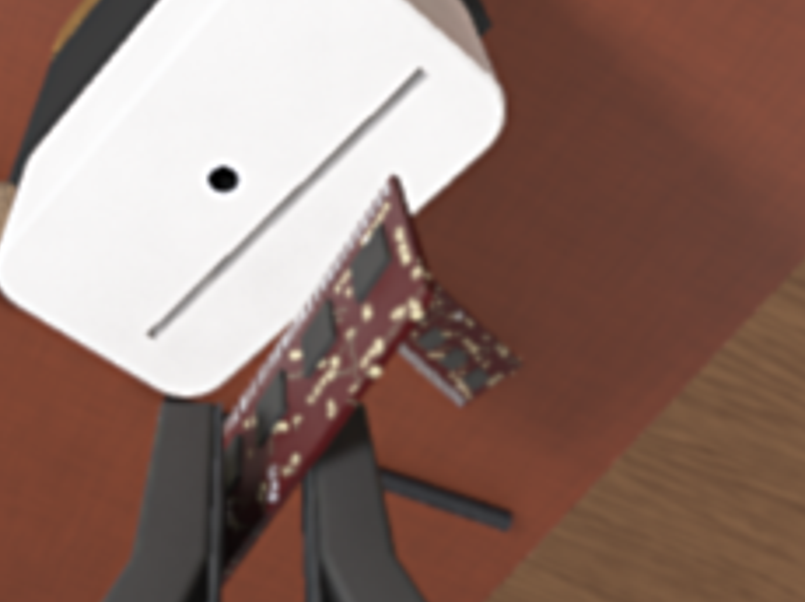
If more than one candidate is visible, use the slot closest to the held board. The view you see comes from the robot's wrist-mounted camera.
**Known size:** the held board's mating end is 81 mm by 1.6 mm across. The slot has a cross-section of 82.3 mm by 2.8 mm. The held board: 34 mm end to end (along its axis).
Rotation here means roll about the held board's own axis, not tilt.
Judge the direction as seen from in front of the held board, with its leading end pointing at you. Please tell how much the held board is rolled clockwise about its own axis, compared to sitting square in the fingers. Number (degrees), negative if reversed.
-28.4
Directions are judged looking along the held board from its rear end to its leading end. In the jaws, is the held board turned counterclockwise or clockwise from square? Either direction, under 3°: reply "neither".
Clockwise
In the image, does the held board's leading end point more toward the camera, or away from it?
Away
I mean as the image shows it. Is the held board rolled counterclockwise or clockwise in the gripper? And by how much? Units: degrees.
Clockwise, 28.4°
